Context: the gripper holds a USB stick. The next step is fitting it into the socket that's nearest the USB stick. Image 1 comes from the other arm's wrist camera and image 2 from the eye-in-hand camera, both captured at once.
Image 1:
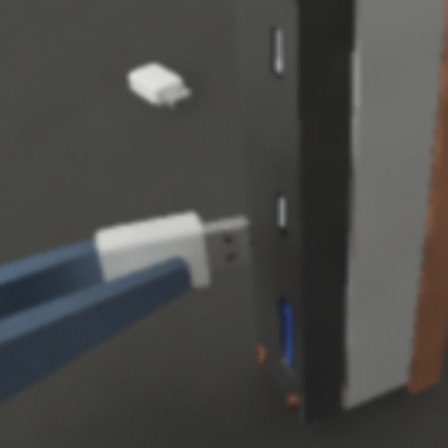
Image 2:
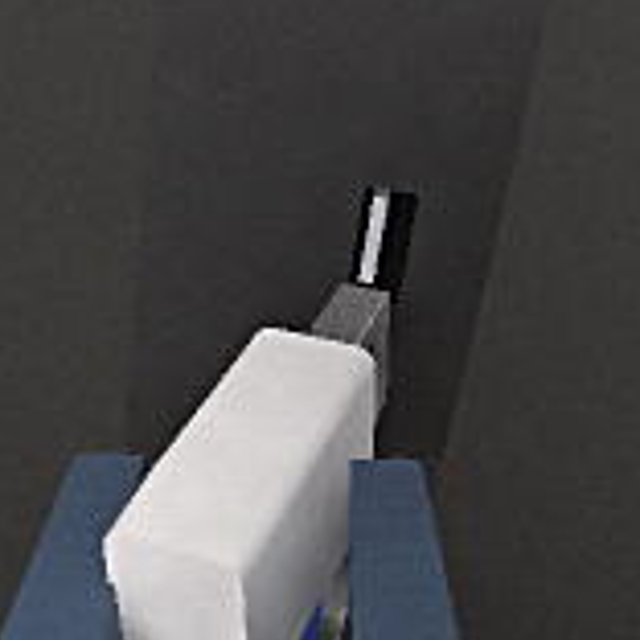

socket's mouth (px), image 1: [281, 215]
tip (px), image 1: [249, 240]
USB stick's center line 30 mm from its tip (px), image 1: [134, 262]
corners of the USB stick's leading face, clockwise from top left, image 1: [245, 215], [249, 224], [253, 264], [249, 255]
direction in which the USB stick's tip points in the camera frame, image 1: [0.96, -0.19, 0.22]
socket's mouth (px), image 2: [381, 246]
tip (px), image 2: [364, 342]
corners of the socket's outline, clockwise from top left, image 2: [365, 184], [419, 194], [397, 305], [345, 295]
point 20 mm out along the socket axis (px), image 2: [354, 374]
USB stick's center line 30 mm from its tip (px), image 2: [226, 562]
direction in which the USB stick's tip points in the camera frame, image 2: [0.34, -0.30, 0.89]
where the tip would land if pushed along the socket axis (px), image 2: [376, 285]
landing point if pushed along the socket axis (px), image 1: [282, 229]

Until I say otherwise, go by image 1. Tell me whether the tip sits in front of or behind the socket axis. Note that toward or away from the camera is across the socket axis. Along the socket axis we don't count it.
behind

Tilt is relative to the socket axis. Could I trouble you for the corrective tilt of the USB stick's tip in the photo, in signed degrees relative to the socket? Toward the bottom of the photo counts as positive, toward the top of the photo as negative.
-8°

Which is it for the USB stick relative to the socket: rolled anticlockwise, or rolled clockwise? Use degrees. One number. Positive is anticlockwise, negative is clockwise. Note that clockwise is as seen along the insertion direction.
8

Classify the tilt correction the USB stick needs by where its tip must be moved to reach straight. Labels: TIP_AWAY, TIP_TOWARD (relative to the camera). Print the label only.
TIP_AWAY

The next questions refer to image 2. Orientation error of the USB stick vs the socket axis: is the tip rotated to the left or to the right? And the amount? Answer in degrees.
right, 12°

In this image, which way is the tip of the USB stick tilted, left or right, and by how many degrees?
Right, 12 degrees
